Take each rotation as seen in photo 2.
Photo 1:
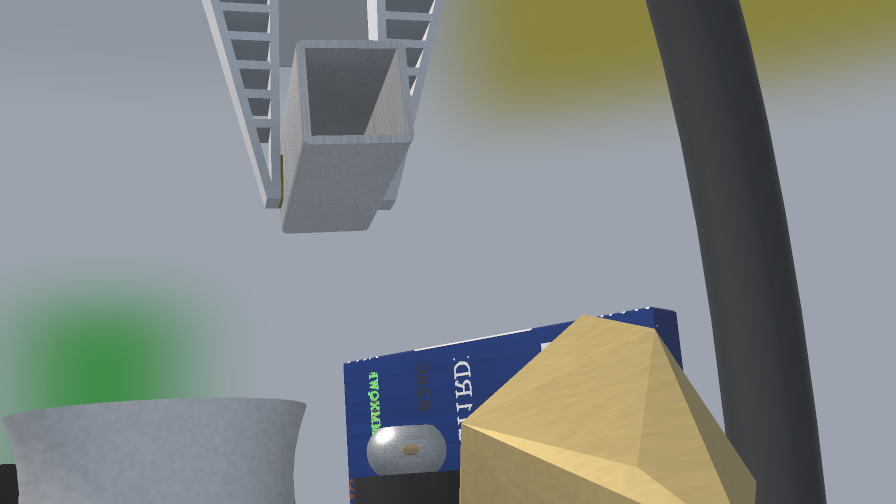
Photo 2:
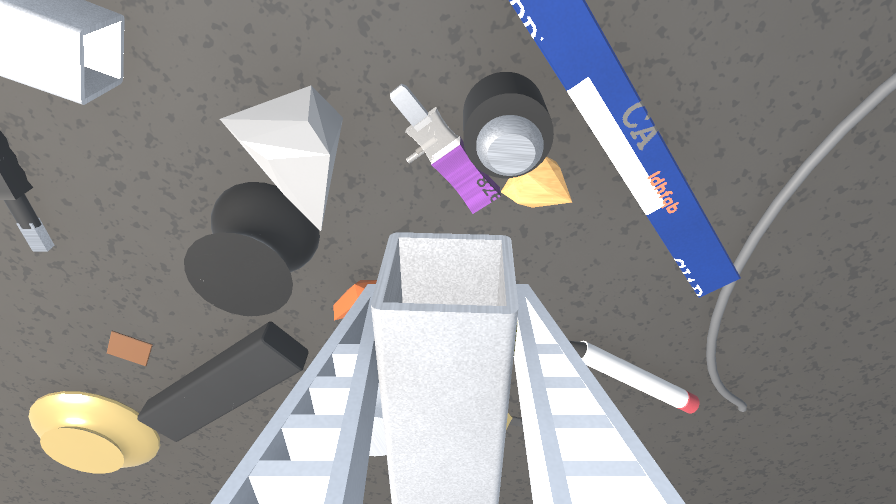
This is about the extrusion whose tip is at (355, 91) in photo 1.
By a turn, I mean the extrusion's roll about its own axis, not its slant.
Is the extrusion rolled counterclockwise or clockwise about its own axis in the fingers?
Clockwise
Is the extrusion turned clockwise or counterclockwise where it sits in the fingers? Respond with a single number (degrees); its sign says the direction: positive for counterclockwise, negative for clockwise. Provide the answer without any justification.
-3
